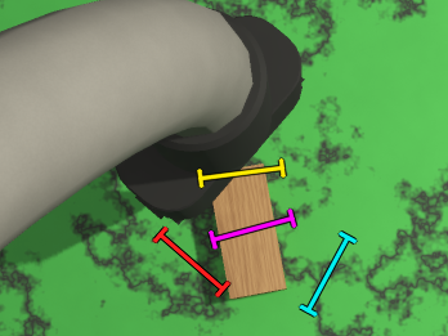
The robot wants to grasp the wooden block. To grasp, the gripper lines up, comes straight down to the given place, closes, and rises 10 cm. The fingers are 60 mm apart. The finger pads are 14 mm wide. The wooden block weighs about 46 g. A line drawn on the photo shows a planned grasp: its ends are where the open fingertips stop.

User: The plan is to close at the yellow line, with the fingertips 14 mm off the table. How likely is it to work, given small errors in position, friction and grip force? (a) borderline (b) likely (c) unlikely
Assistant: b
